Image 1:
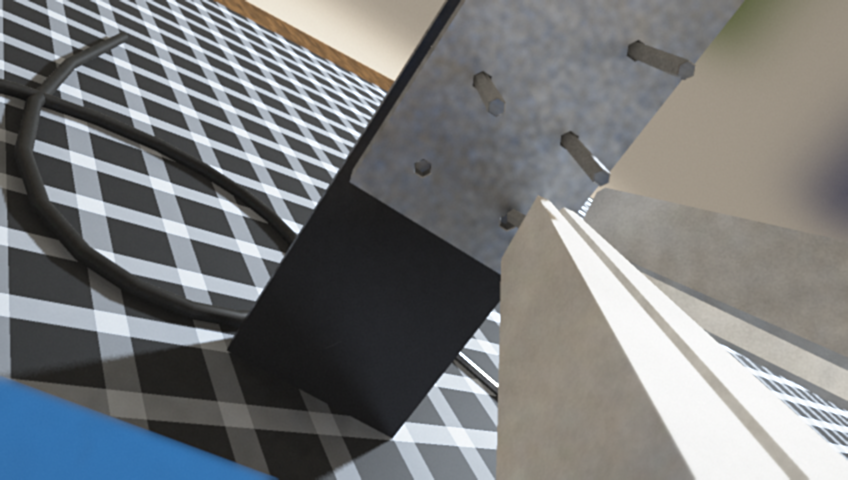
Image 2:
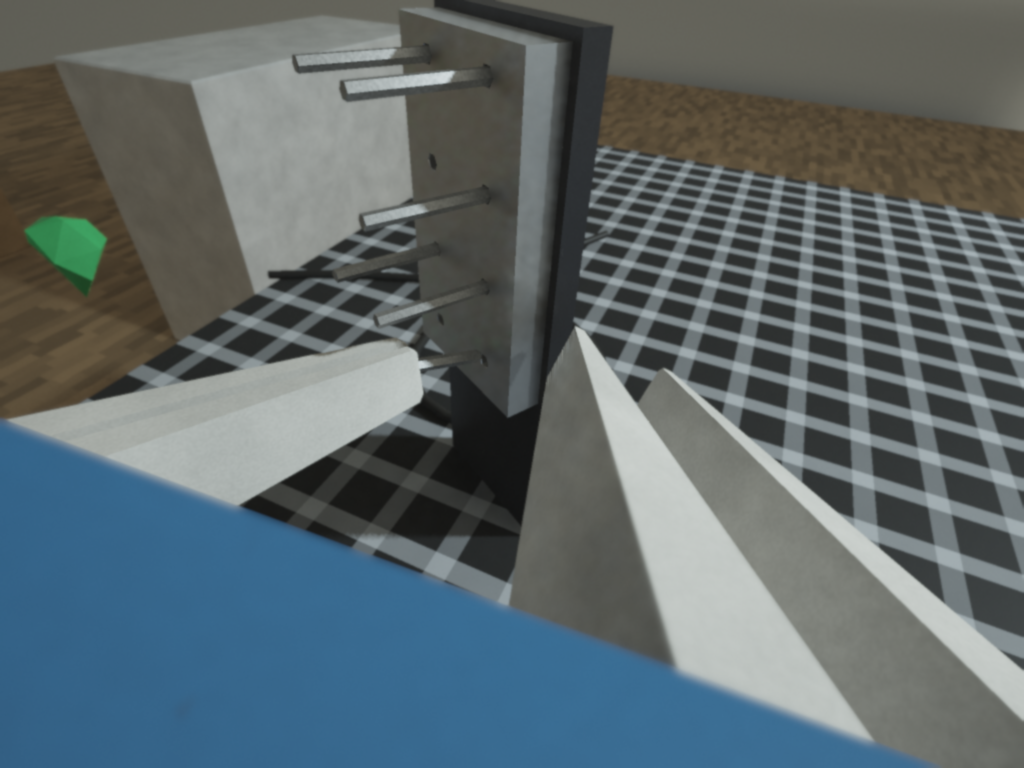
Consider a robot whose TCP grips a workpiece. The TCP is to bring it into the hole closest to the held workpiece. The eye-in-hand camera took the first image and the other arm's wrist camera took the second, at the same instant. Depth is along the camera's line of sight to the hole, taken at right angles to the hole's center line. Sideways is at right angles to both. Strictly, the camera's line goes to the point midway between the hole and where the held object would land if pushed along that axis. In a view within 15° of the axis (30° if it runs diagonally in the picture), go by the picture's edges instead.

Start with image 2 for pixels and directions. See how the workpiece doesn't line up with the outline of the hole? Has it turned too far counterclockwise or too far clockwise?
counterclockwise
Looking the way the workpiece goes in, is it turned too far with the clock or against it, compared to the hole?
Against it
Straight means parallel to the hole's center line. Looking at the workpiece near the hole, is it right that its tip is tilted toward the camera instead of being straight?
No
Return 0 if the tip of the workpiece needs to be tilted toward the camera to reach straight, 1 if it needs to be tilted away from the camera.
0
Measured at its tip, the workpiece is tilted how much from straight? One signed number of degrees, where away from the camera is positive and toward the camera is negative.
+8°
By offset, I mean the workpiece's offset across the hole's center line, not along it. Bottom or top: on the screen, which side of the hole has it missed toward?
top
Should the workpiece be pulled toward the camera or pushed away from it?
pushed
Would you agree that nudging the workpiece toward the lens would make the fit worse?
Yes
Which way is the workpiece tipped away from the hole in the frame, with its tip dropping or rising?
dropping
